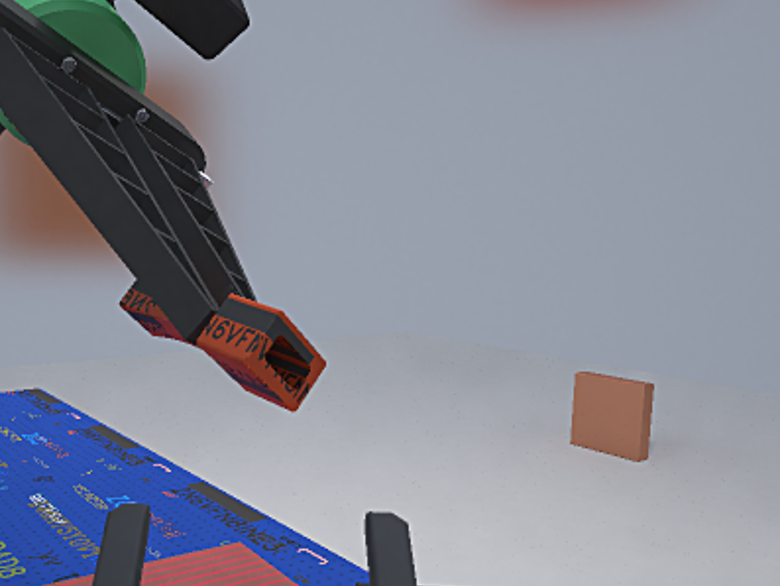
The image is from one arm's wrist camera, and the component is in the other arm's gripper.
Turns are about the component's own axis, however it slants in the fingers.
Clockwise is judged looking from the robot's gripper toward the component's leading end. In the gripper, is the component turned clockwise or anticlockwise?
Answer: Anticlockwise
